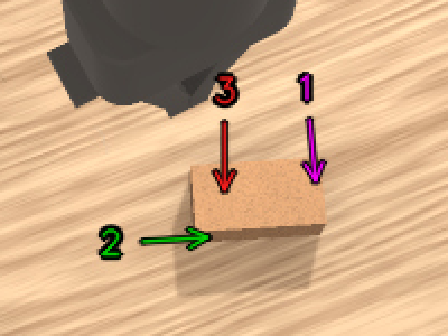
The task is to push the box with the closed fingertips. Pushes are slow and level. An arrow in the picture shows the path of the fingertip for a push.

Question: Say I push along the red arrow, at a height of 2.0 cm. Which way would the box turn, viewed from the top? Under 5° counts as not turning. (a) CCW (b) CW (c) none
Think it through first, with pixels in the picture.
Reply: The push goes from [224, 122] to [224, 189].
In the picture, it goes mostly down.
The center of mass is at [256, 200].
The push's line passes left of the center of mass.
Pushing down, left of the center of mass, turns it counterclockwise.
Answer: a
